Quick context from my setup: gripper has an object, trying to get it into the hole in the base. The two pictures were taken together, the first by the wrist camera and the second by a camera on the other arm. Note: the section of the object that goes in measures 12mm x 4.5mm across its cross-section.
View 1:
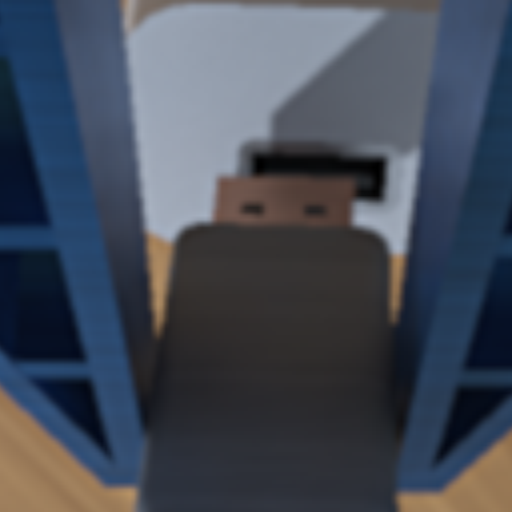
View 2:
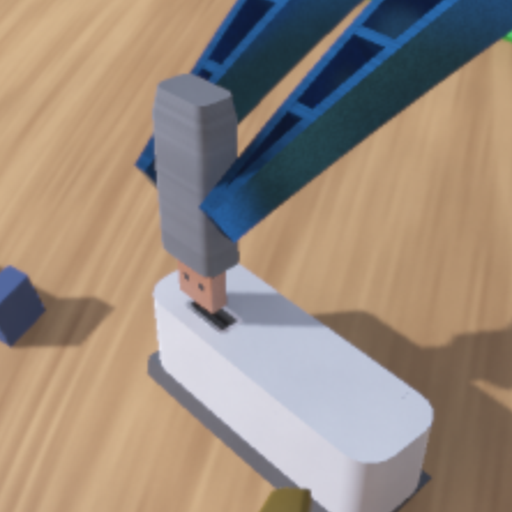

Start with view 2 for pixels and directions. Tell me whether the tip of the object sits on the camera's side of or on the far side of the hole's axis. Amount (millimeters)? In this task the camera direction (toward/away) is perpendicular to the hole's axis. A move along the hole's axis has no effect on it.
far side, 2 mm

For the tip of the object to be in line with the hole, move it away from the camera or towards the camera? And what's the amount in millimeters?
towards, 2 mm

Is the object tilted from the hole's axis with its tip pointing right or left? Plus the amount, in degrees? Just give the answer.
right, 1°

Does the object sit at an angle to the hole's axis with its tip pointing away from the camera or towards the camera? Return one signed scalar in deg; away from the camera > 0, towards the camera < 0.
-1
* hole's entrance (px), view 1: [318, 177]
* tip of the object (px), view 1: [285, 198]
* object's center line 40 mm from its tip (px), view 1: [268, 487]
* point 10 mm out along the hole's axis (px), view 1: [319, 236]
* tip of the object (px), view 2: [203, 297]
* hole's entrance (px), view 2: [213, 312]
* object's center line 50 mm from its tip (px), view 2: [193, 96]
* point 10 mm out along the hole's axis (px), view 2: [212, 278]
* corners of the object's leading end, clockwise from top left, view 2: [179, 290], [194, 281], [227, 305], [212, 314]
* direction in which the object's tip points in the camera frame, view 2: [-0.11, 0.71, 0.69]
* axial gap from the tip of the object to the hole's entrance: 3 mm
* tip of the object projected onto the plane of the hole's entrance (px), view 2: [203, 307]
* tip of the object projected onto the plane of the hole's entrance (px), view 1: [285, 182]
